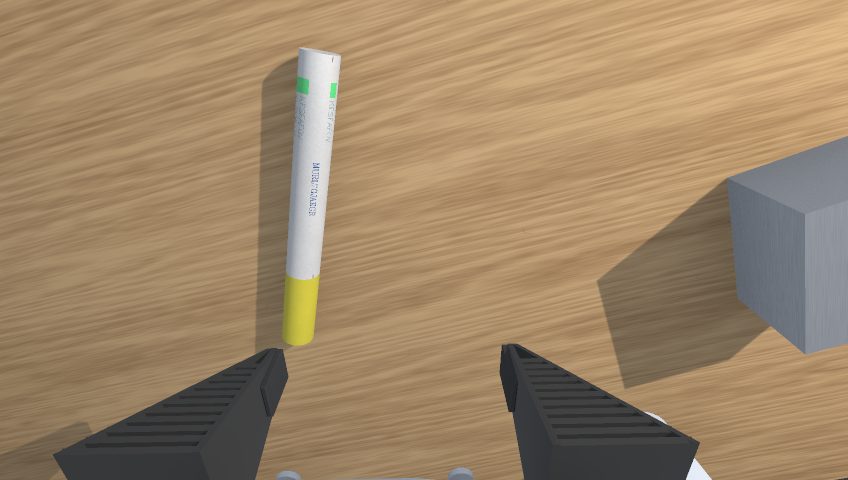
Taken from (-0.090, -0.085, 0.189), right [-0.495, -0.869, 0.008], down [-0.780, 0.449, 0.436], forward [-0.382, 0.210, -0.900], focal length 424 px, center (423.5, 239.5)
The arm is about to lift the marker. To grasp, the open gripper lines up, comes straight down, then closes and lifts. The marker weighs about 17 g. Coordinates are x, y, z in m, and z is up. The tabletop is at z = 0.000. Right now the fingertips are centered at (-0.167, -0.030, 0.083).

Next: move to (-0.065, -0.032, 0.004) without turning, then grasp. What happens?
It's held firmly, and lifts cleanly.

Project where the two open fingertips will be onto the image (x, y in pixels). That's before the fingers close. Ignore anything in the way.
(187, 49) and (360, 46)

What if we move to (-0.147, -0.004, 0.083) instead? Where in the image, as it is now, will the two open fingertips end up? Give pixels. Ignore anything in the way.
(179, 352) and (397, 348)

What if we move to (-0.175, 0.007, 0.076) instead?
(222, 403) and (413, 399)

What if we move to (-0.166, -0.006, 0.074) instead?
(235, 370) and (431, 367)

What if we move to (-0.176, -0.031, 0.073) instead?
(310, 358) and (507, 354)

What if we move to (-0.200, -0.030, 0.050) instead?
(356, 360) and (520, 357)

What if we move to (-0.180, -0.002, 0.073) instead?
(253, 396) and (439, 392)

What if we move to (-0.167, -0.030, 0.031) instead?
(320, 279) and (480, 276)

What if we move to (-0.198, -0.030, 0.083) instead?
(341, 421) and (538, 418)
